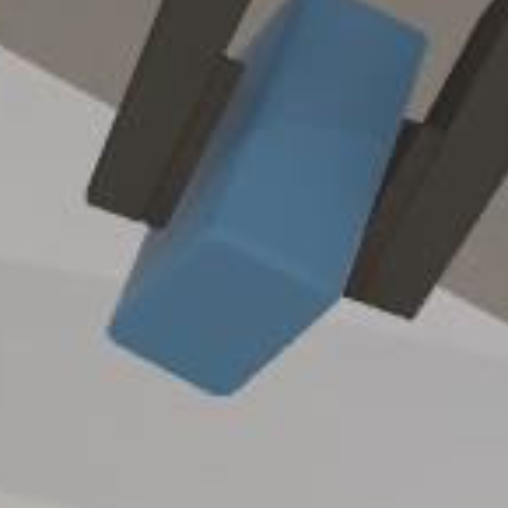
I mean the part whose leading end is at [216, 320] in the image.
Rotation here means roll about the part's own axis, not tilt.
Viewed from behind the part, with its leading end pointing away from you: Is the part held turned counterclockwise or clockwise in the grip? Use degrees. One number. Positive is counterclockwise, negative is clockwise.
+10

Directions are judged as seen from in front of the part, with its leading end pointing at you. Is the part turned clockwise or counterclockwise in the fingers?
clockwise

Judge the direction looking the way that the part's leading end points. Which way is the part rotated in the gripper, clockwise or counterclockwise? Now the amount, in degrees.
counterclockwise, 10 degrees

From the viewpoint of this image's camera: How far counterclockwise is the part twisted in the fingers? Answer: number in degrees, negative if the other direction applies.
-10
